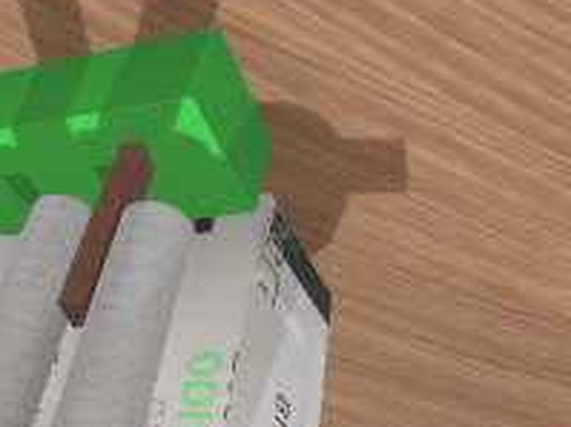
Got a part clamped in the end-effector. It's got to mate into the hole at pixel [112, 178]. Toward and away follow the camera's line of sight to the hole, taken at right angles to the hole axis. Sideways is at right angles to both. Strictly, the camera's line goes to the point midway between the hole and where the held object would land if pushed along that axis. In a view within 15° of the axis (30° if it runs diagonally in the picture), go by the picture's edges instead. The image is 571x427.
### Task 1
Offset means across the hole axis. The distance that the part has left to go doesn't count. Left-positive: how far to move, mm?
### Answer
3.2 mm
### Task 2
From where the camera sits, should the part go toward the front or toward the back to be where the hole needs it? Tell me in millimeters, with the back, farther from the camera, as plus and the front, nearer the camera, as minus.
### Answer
+18.7 mm
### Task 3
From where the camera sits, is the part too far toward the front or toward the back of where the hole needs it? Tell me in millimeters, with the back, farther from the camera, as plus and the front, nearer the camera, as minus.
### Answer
-18.7 mm
